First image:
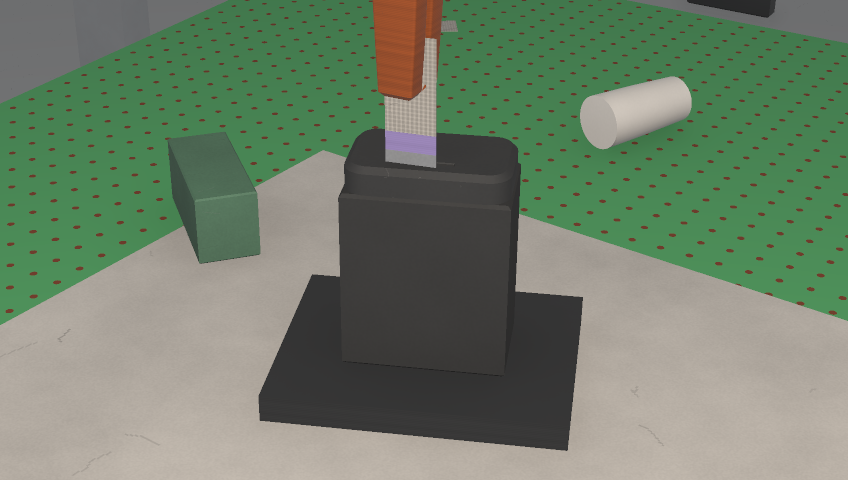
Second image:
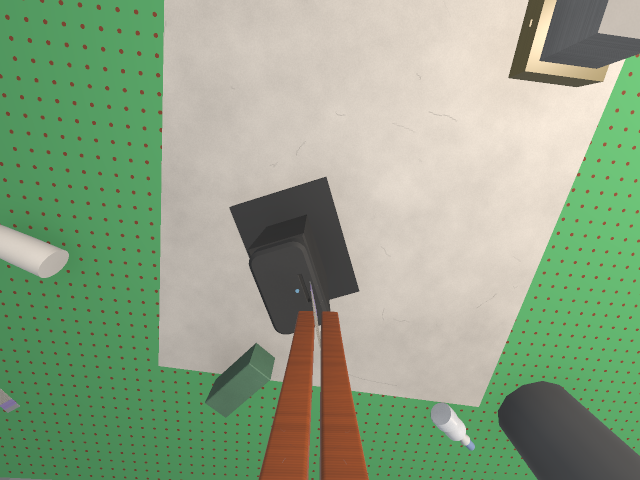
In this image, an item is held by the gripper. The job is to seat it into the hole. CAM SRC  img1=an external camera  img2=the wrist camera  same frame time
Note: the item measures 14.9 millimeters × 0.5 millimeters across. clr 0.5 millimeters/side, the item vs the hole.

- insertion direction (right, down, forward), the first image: [-0.01, 0.88, 0.48]
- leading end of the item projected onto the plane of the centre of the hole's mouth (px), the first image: (410, 166)
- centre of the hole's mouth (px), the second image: (304, 288)
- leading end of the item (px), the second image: (312, 294)
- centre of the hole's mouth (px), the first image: (426, 162)
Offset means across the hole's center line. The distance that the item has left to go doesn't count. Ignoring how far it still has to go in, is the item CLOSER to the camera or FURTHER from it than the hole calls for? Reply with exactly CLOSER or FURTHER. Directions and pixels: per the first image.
CLOSER
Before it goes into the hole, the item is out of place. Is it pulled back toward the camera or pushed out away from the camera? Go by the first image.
Pulled back
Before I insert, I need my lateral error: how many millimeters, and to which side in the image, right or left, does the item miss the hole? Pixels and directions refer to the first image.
4 mm, left
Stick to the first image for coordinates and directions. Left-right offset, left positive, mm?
4 mm
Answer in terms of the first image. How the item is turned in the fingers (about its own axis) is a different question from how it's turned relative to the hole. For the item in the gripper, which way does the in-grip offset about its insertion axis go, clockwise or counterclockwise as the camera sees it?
counterclockwise
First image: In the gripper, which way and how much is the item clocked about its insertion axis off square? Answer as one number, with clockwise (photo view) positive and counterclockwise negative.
-12°
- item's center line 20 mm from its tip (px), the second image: (315, 315)
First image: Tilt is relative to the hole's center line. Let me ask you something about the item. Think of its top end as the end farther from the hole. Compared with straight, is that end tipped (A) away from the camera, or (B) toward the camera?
B
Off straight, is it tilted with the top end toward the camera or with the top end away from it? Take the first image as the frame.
Top toward
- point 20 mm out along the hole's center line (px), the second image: (302, 309)
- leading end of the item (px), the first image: (410, 164)
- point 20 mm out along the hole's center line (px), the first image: (427, 98)
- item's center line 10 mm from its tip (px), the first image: (410, 133)
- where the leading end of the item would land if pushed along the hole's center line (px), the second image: (312, 293)
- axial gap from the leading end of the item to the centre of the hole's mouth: 1 mm
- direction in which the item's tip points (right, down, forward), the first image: [0.00, 0.84, 0.54]
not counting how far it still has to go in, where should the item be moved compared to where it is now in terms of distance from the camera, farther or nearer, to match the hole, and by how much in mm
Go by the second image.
nearer, 3 mm
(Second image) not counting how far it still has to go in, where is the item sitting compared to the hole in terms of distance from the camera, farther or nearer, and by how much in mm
farther, 3 mm
